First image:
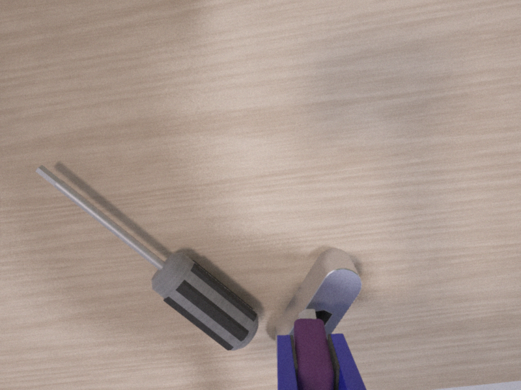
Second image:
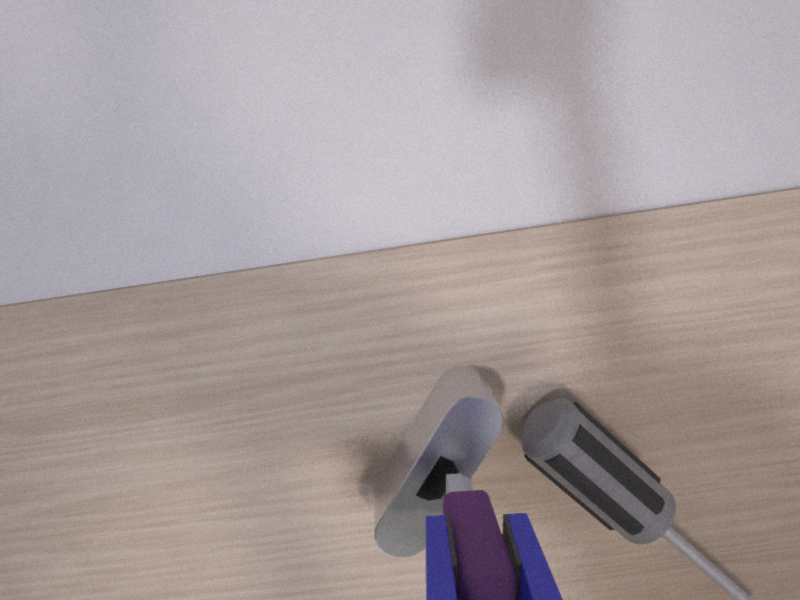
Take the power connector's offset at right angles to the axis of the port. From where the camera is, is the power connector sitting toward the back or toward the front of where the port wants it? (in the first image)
front
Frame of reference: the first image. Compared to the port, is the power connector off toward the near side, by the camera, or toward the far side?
Toward the near side, 3.6 mm.
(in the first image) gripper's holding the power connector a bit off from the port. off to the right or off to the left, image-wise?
to the left
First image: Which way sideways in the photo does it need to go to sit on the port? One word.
right
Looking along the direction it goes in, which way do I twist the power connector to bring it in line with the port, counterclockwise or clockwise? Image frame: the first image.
Twist it 28.9° clockwise.
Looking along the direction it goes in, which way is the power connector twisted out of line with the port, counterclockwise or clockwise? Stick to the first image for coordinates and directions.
It's twisted 28.9° counterclockwise out of line.
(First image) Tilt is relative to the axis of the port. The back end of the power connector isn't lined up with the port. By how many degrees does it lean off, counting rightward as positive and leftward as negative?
-1.6°
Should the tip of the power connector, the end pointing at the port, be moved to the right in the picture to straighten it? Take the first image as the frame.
No
